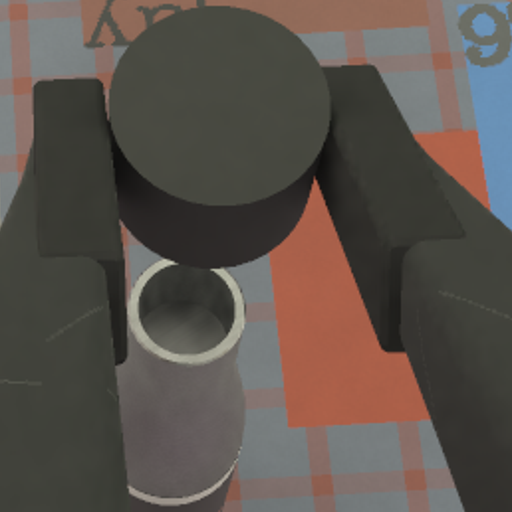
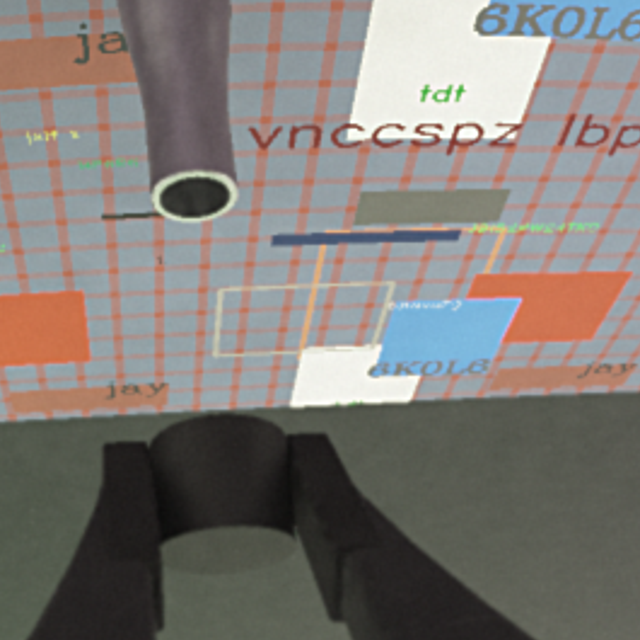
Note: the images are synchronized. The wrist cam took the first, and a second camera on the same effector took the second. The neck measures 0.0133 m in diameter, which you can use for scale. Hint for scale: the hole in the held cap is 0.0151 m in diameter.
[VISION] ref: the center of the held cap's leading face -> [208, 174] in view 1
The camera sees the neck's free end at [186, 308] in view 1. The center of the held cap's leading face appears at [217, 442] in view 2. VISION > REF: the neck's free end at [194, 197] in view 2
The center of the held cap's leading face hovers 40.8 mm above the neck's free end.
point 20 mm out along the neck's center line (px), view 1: [195, 246]
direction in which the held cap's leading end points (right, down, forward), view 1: [0.04, 0.41, 0.91]
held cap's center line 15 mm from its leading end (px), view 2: [225, 548]
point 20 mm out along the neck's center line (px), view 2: [205, 311]
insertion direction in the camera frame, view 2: [-0.04, -0.92, 0.38]
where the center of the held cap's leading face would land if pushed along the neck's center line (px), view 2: [194, 194]
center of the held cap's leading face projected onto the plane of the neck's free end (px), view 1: [187, 315]
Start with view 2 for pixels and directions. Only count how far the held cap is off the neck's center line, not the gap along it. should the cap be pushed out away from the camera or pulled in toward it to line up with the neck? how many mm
pushed out away from the camera, 0.8 mm
